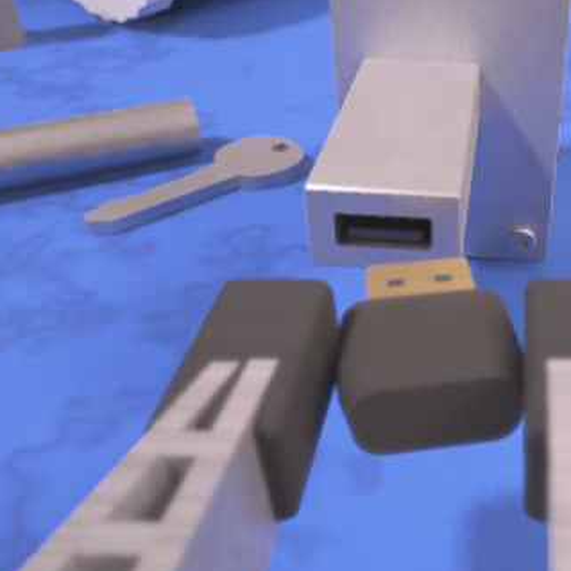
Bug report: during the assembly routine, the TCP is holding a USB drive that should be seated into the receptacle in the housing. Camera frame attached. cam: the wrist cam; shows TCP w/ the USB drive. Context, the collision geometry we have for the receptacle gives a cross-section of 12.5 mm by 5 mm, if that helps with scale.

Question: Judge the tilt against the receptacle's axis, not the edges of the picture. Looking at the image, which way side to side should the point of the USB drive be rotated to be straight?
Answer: Right
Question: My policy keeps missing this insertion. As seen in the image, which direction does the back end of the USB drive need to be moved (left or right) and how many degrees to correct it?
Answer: Left, 7 degrees
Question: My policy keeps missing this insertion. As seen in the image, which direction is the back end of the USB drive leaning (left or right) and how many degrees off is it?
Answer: Right, 7 degrees
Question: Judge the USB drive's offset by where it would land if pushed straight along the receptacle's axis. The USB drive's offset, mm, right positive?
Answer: 5.4 mm
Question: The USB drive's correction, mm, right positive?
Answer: -5.4 mm
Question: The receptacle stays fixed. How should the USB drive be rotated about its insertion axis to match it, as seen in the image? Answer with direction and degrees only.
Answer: clockwise 4 degrees
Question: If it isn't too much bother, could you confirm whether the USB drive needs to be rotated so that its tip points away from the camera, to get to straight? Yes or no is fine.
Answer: No
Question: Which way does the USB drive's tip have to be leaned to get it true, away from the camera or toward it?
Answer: Toward
